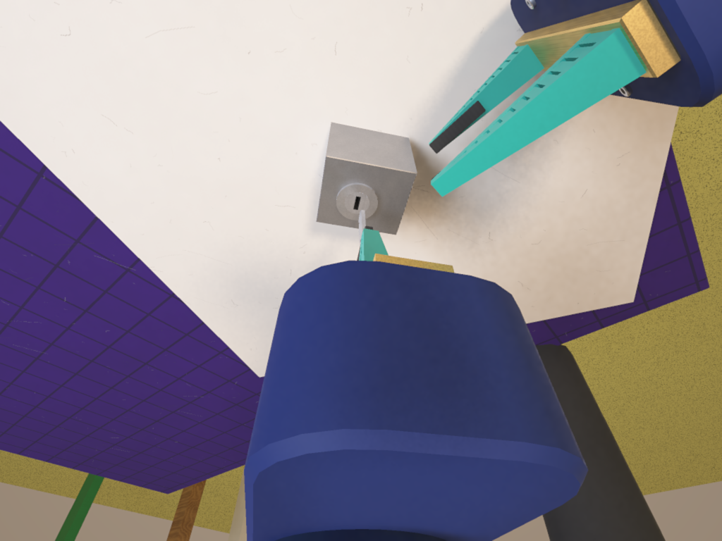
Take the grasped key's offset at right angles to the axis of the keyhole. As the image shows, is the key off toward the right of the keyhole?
Yes

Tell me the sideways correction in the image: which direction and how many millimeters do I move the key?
Left, 2.4 mm

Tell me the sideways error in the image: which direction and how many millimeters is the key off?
Right, 2.4 mm

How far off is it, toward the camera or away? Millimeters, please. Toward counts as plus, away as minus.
-1.0 mm

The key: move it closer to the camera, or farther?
Closer

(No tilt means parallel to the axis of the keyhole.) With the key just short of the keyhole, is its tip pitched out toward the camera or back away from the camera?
Back away from the camera

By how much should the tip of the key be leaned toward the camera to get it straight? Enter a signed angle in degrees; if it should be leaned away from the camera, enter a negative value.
7.3°
